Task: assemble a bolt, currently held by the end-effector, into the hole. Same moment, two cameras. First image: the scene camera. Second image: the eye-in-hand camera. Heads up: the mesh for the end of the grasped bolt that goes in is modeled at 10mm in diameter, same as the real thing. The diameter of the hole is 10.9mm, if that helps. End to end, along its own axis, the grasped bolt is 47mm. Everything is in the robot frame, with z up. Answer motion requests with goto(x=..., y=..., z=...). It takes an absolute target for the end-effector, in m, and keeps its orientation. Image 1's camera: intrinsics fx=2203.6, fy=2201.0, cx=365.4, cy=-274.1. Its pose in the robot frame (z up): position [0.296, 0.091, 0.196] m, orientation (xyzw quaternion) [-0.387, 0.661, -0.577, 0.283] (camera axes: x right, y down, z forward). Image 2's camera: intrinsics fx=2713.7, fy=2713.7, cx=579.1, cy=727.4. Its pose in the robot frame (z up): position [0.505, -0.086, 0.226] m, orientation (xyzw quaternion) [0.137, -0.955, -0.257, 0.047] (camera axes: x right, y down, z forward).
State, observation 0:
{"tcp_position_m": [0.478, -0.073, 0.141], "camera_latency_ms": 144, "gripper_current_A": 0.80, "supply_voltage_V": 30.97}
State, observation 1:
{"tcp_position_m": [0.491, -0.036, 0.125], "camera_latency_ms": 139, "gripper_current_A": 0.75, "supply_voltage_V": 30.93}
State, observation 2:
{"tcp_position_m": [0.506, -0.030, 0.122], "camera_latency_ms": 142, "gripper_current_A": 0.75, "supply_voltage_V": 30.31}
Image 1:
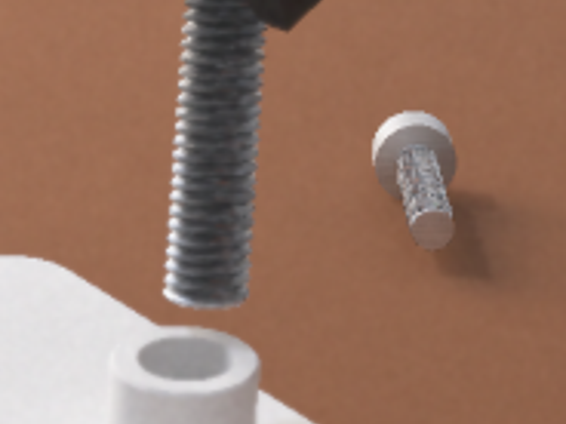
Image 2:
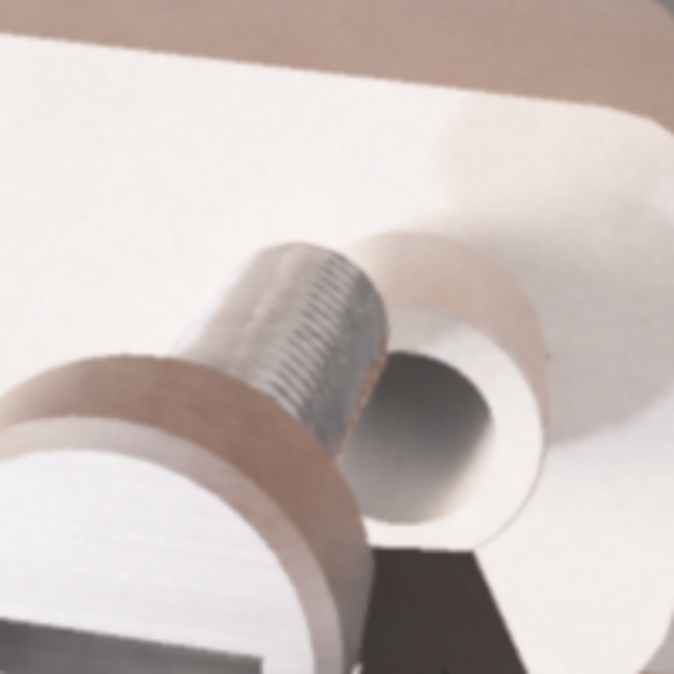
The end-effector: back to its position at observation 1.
goto(x=0.491, y=-0.036, z=0.125)
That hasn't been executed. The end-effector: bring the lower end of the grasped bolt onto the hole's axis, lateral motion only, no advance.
goto(x=0.499, y=-0.024, z=0.122)
